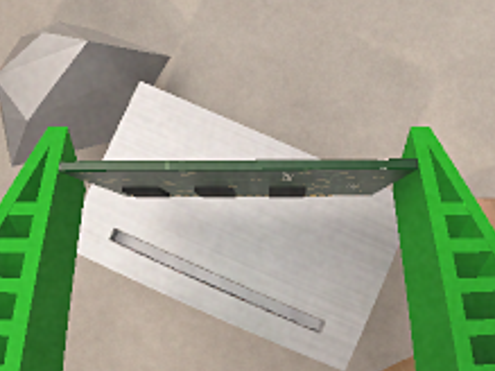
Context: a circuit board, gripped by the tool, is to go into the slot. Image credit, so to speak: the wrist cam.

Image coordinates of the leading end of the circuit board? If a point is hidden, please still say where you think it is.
x=248, y=193

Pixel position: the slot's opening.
x=216, y=281

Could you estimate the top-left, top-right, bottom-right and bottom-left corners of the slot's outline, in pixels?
x=114, y=229, x=324, y=321, x=319, y=332, x=110, y=239

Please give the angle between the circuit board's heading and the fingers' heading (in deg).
60°

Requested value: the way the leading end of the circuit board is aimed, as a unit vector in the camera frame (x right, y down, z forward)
[0.05, 0.14, 0.99]

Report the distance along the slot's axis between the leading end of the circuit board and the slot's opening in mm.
Hard to tell from nearly end-on: about 9 to 27 mm. A look from the side would settle it.

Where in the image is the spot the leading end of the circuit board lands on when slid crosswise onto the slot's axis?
x=214, y=283

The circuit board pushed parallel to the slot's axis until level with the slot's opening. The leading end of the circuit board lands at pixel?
x=247, y=199

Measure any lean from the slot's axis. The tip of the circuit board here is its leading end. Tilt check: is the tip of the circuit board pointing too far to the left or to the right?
right

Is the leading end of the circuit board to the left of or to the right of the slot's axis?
right

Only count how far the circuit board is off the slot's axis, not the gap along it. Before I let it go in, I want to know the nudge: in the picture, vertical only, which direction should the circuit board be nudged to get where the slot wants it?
Down

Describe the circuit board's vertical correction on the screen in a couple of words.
Move it down

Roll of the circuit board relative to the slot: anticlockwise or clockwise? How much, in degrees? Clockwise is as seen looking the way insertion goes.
anticlockwise, 24°

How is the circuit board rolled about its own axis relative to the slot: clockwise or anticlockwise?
anticlockwise
